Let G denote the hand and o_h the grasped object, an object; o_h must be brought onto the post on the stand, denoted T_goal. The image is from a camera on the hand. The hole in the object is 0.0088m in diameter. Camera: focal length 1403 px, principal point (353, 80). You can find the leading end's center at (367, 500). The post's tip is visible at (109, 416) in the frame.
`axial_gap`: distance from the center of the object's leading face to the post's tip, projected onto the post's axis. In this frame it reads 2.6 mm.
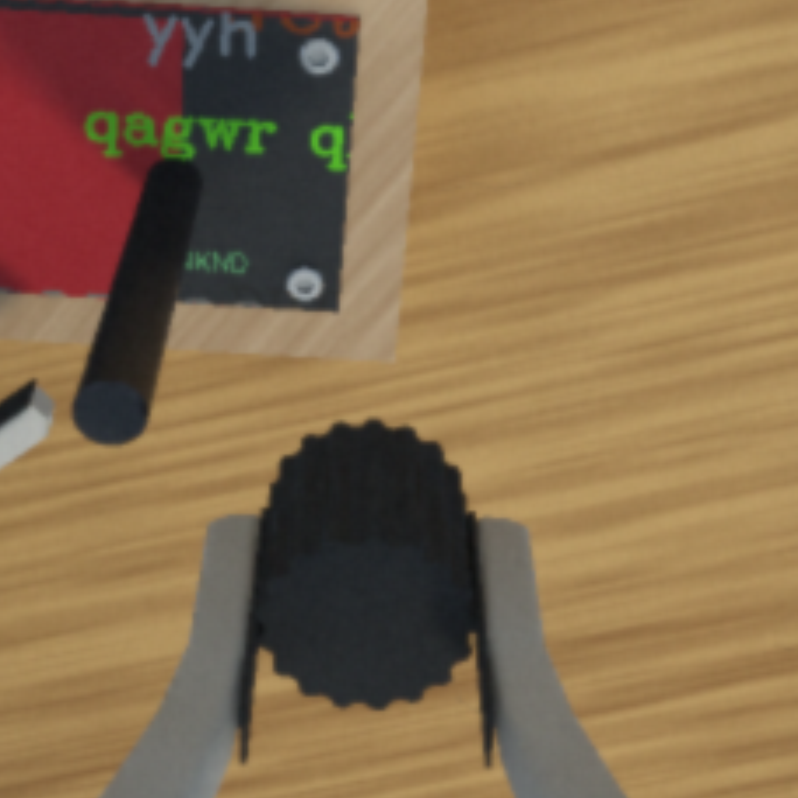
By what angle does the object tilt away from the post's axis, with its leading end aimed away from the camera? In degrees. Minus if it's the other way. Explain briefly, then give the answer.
If it were straight, the object would be seen about 38° from end-on
It's seen about 39° from end-on
Its rear end leans 39 - 38 = 1° further from the camera, so its leading end points nearer to the camera
Answer: -1

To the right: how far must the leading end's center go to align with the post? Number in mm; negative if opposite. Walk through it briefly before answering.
Leading end at (367, 500), post at (109, 416)
Gap along the axis ≈ 2.6 mm
Pushed straight on, it lands at (367, 485)
Its miss has a component of 264.7 px to the right
Scale that way ≈ 9.15 px/mm
Offset = 264.7 / 9.15 = 28.9 mm
Answer: -28.9

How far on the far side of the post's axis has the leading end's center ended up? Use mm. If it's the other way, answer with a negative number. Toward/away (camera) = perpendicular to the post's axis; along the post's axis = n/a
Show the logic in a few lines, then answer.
Leading end at (367, 500), post at (109, 416)
Gap along the axis ≈ 2.6 mm
Pushed straight on, it lands at (367, 485)
Its miss has a component of 39.0 px further from the camera
Scale that way ≈ 7.64 px/mm
Offset = 39.0 / 7.64 = 5.1 mm
Answer: +5.1
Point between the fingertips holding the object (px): (367, 532)
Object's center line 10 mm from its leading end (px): (366, 564)
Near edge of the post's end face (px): (111, 388)
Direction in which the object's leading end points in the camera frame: [0.02, -0.38, 0.92]
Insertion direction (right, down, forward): [0.00, -0.36, 0.93]
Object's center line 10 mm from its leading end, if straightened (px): (368, 563)
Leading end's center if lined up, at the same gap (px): (105, 431)
